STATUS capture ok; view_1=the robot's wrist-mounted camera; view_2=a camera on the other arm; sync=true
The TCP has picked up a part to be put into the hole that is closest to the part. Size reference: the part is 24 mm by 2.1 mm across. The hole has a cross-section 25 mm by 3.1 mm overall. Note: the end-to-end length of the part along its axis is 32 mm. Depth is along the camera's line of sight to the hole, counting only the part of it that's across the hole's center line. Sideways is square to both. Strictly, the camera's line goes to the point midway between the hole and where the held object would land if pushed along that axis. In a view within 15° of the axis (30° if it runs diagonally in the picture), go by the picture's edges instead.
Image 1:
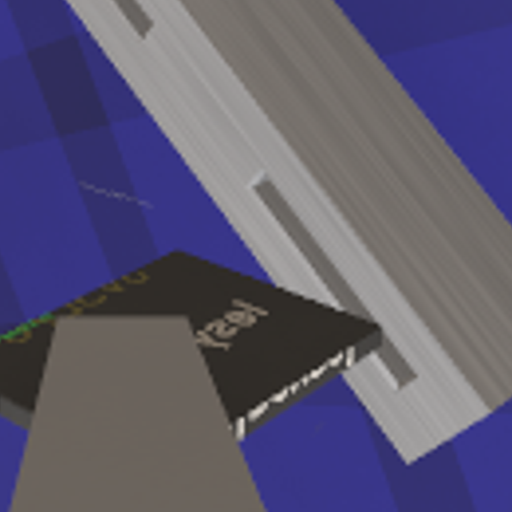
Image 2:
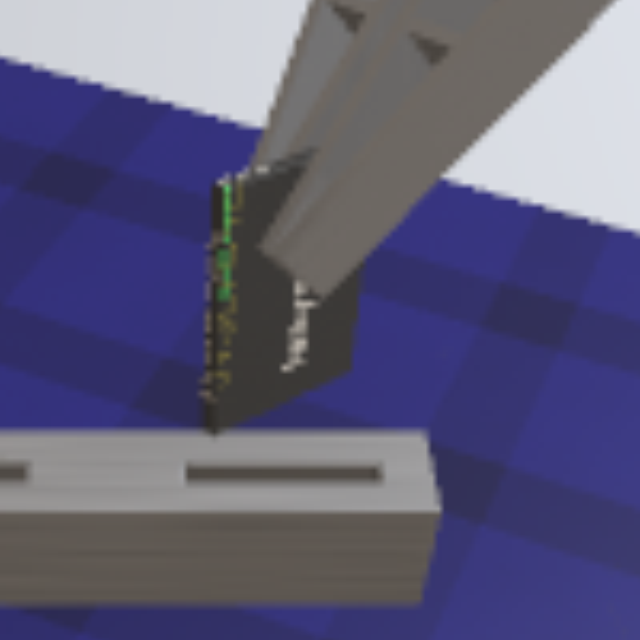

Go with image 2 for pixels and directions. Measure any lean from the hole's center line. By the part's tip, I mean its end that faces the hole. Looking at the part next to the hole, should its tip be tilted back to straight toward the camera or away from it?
Its tip should be tilted back away from the camera.
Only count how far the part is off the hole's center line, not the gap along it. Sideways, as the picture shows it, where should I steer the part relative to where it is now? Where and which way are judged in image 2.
Further right
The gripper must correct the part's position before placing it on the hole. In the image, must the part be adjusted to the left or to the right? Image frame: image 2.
To the right
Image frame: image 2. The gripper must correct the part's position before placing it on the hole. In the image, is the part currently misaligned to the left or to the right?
To the left
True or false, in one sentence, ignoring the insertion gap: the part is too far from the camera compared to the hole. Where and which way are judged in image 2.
True, it is too far from the camera.
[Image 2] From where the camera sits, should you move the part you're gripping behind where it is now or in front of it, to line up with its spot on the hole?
In front
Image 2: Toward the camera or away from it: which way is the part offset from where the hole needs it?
Away
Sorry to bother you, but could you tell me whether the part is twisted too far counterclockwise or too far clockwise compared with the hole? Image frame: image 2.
Counterclockwise
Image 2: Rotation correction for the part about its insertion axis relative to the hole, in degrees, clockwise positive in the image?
+39
